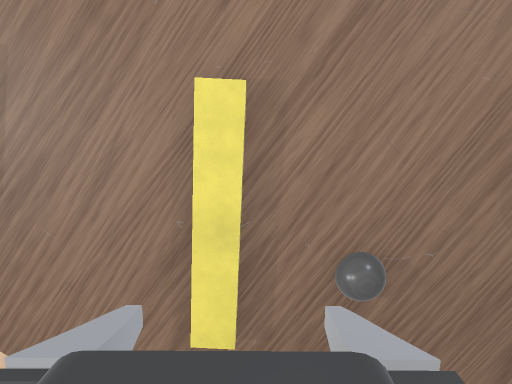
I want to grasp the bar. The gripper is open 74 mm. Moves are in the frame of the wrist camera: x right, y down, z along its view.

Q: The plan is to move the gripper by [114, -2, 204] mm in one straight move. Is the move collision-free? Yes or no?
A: No
